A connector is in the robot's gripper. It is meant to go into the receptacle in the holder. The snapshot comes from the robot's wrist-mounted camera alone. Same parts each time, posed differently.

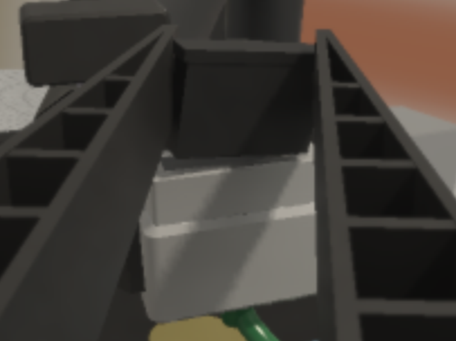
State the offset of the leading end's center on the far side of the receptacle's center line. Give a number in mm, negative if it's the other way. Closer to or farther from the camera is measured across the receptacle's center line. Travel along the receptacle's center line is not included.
-3

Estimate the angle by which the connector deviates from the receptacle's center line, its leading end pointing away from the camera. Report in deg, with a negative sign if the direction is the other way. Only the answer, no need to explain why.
0

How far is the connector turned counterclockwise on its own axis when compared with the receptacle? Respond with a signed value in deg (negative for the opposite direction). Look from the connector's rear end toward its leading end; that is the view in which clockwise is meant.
8
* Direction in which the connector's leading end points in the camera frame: [-0.16, 0.95, 0.27]
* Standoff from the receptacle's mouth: 2 mm

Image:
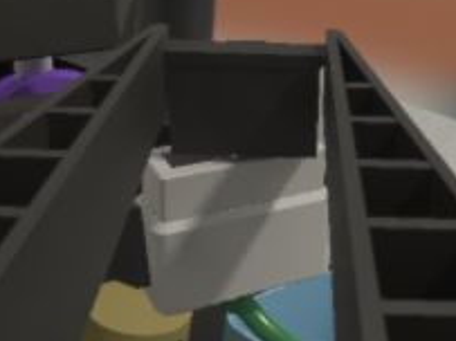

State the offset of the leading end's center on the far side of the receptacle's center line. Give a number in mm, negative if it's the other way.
-3

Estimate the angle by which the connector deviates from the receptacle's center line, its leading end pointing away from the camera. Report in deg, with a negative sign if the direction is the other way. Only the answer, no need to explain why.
0

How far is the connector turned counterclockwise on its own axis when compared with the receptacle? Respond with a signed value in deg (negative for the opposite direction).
-27
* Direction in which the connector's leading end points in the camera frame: [-0.03, 0.94, 0.35]
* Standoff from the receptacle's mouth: 1 mm

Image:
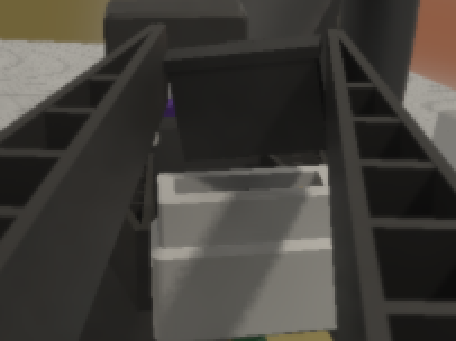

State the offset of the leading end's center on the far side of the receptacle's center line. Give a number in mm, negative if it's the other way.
2

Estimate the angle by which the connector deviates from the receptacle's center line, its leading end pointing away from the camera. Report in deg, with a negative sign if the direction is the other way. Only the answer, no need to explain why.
2

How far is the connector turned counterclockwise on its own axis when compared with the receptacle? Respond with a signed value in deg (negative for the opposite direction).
-16
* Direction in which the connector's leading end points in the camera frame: [0.13, 0.93, 0.34]
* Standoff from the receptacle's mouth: 5 mm

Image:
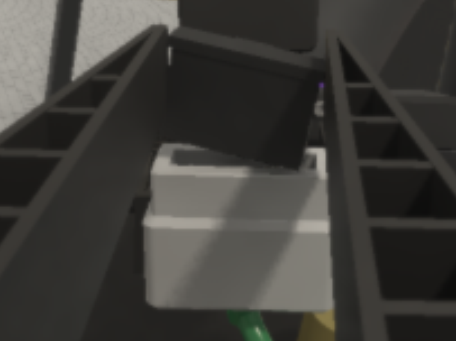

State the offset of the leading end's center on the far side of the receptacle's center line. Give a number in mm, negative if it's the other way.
-1

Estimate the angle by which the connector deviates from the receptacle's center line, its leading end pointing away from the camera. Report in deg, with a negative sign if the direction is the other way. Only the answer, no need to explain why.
1

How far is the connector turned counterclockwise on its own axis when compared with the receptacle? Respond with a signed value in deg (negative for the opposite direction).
-9
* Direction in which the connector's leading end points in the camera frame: [-0.19, 0.92, 0.35]
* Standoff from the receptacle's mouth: 2 mm

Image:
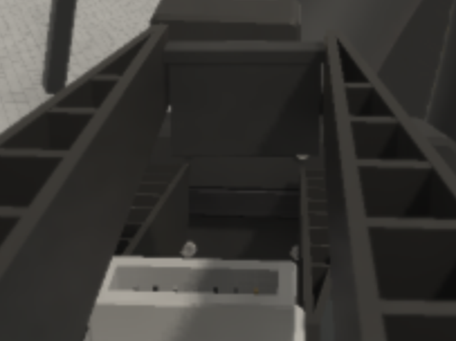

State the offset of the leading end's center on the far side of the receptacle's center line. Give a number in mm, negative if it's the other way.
19

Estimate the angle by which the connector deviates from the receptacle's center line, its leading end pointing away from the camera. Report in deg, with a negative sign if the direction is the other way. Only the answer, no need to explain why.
-5

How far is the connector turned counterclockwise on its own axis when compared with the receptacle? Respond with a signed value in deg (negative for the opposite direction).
4
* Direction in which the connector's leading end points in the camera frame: [-0.02, 0.96, 0.29]
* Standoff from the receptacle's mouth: 11 mm

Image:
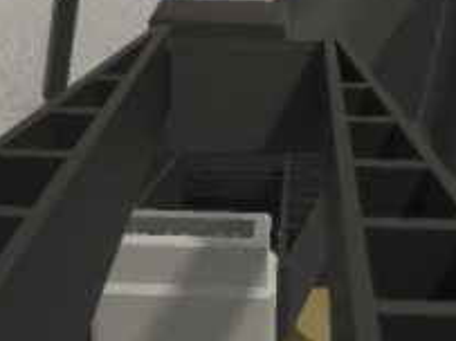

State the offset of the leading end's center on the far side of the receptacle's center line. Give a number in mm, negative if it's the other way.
-8

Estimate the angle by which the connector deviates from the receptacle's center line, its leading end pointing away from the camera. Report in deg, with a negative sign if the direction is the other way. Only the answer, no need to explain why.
-21

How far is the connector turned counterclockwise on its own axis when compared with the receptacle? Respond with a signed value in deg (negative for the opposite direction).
9
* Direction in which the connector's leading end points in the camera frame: [-0.01, 1.00, 0.01]
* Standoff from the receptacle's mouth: 18 mm

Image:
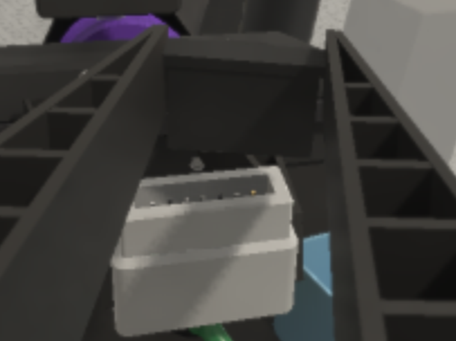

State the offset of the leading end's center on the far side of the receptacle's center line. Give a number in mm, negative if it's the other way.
-1

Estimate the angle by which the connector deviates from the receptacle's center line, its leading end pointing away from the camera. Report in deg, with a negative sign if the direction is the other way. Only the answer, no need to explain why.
2

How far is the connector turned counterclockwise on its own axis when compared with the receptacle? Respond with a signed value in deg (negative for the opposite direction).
-16
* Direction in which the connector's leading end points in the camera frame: [-0.08, 0.86, 0.50]
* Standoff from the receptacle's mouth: 10 mm

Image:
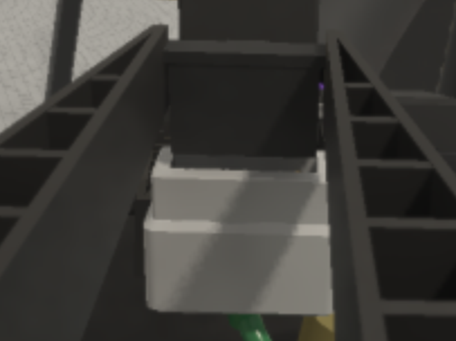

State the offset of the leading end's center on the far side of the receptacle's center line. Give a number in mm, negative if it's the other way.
0

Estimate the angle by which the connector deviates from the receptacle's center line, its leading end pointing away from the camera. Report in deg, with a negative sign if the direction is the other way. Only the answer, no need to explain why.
0

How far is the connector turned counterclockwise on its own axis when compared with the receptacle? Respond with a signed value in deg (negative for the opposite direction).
0
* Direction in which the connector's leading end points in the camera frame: [-0.03, 0.94, 0.35]
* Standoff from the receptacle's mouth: 2 mm
